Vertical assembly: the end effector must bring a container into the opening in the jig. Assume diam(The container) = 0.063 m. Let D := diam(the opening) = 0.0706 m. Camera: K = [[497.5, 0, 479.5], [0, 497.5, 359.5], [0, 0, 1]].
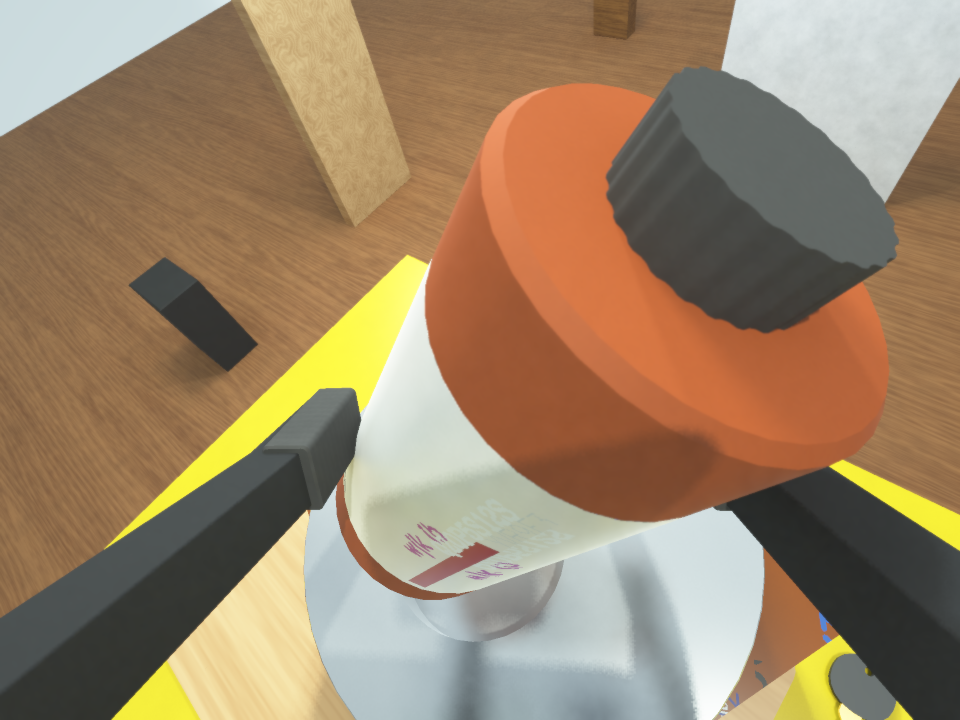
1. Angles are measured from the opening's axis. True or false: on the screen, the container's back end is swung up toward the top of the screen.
False
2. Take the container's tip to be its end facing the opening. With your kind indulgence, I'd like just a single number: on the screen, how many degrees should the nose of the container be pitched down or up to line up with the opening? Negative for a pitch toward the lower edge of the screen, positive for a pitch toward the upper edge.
-2°
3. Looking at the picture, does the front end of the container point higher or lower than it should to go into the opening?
higher
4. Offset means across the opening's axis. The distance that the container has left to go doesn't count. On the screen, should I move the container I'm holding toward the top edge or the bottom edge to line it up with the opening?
bottom
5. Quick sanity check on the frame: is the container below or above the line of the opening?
Above
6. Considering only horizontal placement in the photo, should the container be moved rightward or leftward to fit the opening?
It should be moved rightward.
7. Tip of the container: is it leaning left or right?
Left.
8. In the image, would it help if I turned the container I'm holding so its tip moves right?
Yes
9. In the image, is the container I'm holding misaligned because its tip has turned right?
No
